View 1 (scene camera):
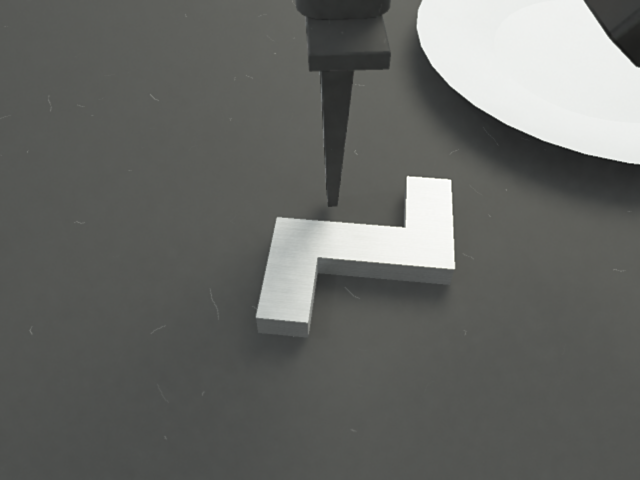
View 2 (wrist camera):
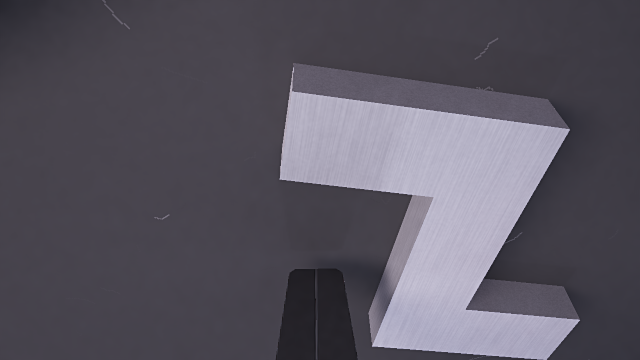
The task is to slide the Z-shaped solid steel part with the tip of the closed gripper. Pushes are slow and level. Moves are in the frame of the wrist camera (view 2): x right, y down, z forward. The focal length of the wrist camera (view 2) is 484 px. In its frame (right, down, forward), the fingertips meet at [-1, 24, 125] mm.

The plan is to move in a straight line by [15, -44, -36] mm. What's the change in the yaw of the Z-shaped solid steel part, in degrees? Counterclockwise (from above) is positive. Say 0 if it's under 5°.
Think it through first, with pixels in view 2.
The push goes from [315, 273] to [394, 73].
In view 2, it goes mostly up.
The center of mass is at [446, 242].
The push's line passes left of the center of mass.
Pushing up, left of the center of mass, turns it clockwise.
Answer: -17

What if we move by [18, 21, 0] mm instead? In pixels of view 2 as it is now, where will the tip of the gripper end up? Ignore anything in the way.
[383, 354]
